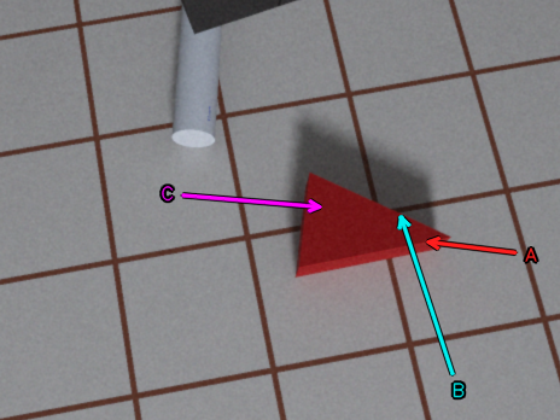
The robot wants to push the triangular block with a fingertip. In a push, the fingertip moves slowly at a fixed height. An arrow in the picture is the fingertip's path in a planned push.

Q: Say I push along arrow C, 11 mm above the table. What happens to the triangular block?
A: It slides, and turns clockwise by about 15° (seen from above).

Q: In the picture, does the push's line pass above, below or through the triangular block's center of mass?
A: Above it

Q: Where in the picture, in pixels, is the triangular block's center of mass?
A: (349, 231)

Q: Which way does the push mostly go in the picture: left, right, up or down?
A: right
